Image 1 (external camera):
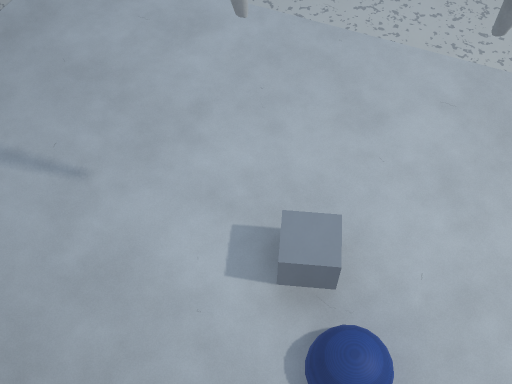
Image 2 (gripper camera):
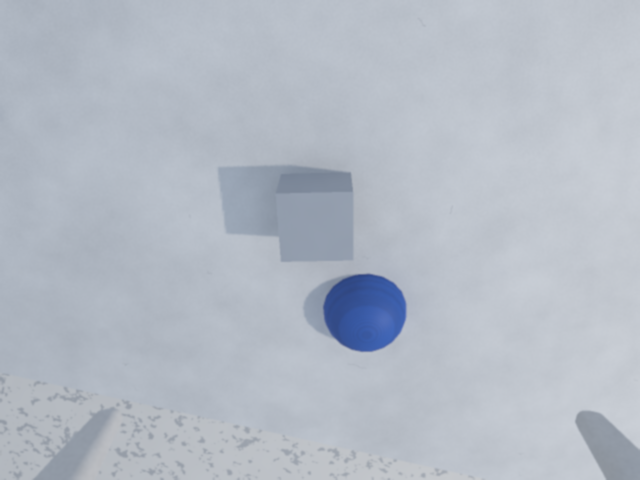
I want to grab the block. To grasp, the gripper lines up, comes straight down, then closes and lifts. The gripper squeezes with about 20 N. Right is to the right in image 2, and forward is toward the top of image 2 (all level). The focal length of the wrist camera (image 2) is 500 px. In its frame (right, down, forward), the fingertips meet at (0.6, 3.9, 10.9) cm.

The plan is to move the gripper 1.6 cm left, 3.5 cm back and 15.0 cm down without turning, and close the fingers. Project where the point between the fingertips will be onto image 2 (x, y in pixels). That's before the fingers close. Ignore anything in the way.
(305, 246)

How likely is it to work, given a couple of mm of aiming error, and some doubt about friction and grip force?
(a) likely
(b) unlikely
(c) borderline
c

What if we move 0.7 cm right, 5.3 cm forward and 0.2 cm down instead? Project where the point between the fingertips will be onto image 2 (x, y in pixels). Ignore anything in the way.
(394, 185)

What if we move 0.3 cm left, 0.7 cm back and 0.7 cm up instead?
(332, 464)

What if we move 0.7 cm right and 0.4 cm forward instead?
(381, 405)

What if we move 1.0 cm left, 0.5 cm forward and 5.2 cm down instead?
(309, 276)

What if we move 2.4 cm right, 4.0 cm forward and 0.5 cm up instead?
(488, 269)

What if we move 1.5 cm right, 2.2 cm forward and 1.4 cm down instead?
(413, 299)

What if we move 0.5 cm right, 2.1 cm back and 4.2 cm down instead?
(356, 363)
